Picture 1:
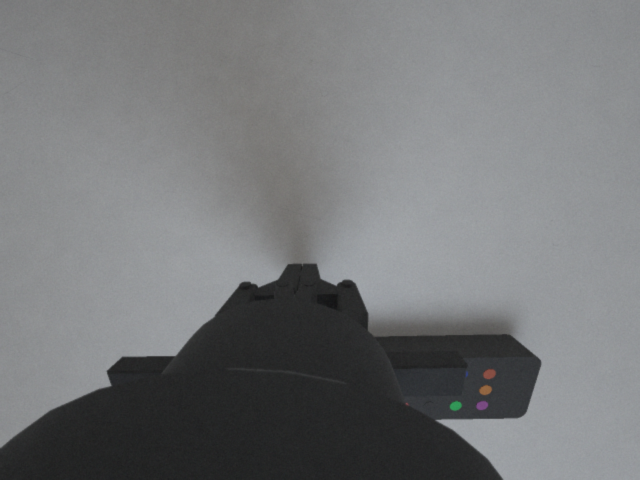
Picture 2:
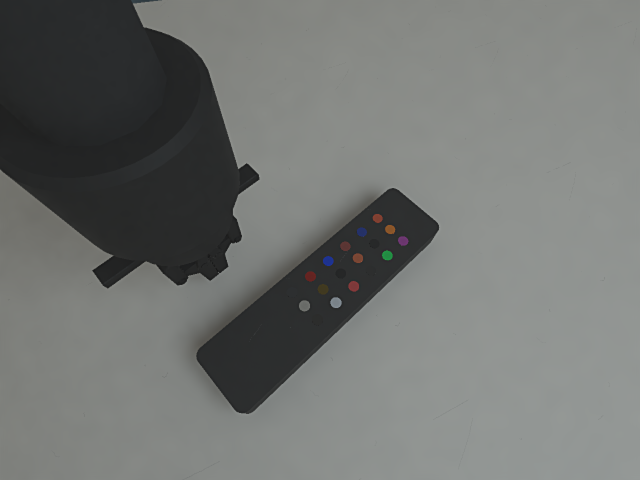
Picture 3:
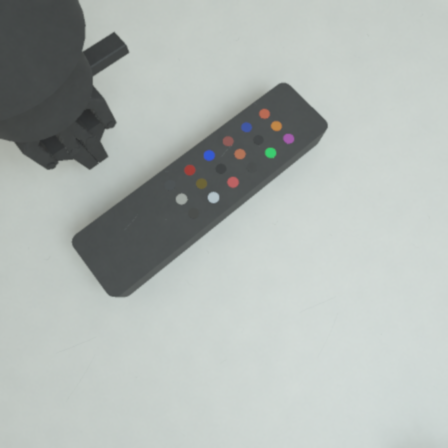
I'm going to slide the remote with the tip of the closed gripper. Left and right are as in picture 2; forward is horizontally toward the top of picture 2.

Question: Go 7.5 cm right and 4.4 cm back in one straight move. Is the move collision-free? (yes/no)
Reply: no
